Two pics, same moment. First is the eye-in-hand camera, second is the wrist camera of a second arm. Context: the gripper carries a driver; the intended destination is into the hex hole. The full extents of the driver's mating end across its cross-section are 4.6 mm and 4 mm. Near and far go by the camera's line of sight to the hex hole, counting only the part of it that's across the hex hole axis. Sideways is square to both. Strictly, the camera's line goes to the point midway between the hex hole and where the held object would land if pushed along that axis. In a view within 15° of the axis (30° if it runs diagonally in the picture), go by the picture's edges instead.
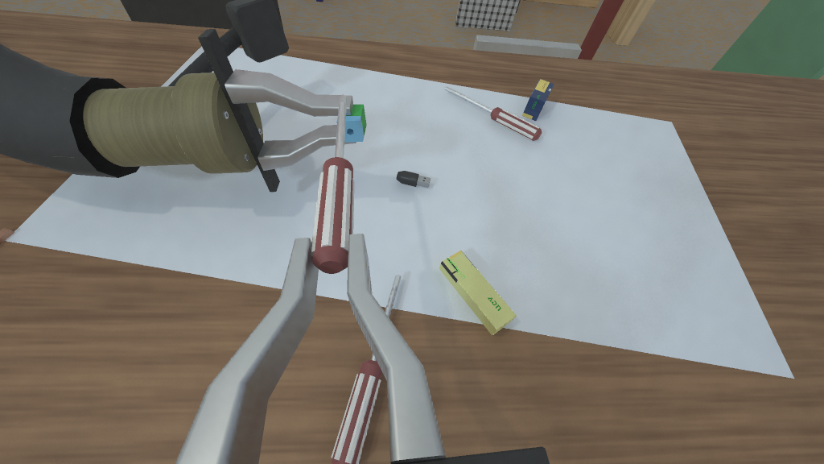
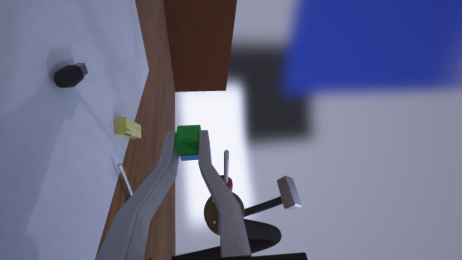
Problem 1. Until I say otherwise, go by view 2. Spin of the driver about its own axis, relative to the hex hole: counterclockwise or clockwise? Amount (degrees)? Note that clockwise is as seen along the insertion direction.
Can't tell exactly from this view: somewhere between 25° clockwise and 14° counterclockwise. I'd look again from closer, or from another side.
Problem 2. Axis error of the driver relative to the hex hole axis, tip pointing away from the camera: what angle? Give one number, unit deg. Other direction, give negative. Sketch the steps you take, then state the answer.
Tip at (226, 151)
50 mm back along its center line: (226, 175)
If it were straight, that would be at (227, 180)
The difference has a component of 5.5 px away from the camera
At about 0.89 px/mm, that's 5.5 / 0.89 = 6.2 mm
Its tail end leans asin(6.2 / 50) = 7° that way, so its tip points towards the camera
Answer: -7
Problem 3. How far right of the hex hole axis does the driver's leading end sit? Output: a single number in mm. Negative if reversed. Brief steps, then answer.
Tip at (226, 151), hex hole at (192, 151)
Gap along the axis ≈ 3.3 mm
Pushed straight in, it lands at (226, 149)
Its miss has a component of 33.5 px right
Scale that way ≈ 1.26 px/mm
Offset = 33.5 / 1.26 = 26.6 mm
Answer: +26.6
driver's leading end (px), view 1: (343, 97)
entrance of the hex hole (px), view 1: (350, 131)
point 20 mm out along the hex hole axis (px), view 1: (345, 148)
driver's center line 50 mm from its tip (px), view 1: (339, 144)
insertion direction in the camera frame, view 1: [0.03, -0.75, 0.66]
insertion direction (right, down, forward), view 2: [-0.01, -0.68, -0.74]
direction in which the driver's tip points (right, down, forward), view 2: [0.03, -0.58, -0.81]
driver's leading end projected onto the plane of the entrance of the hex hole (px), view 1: (344, 94)
